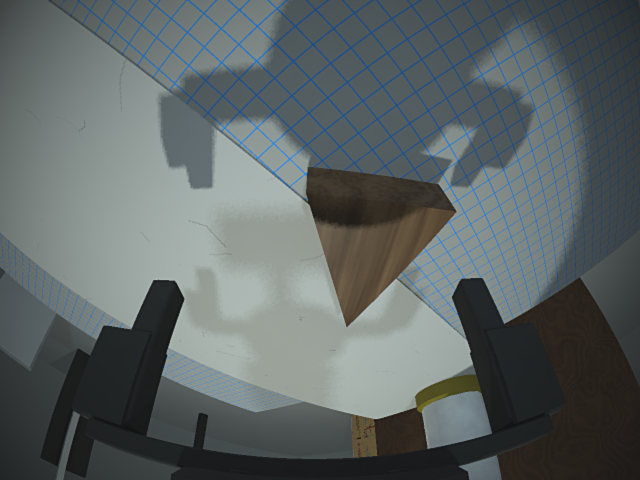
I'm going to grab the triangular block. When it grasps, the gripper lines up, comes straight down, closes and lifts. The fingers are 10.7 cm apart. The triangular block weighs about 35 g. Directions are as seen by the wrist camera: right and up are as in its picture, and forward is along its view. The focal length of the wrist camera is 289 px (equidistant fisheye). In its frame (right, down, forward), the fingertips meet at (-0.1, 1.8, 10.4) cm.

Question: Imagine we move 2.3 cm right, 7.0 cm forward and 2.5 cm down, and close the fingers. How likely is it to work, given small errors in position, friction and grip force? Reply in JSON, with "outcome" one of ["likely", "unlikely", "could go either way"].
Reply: {"outcome": "could go either way"}

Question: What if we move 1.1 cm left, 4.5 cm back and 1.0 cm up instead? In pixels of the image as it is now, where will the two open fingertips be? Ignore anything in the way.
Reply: (77, 271) and (496, 273)

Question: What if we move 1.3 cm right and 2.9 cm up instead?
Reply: (211, 213) and (482, 214)

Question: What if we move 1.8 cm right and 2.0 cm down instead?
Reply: (225, 339) and (485, 329)

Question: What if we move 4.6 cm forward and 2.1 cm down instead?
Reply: (221, 311) and (415, 309)

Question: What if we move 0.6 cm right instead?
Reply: (195, 288) and (466, 285)

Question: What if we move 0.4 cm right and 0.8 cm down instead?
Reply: (192, 309) and (461, 306)

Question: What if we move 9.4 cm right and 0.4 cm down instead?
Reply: (425, 300) and (593, 282)
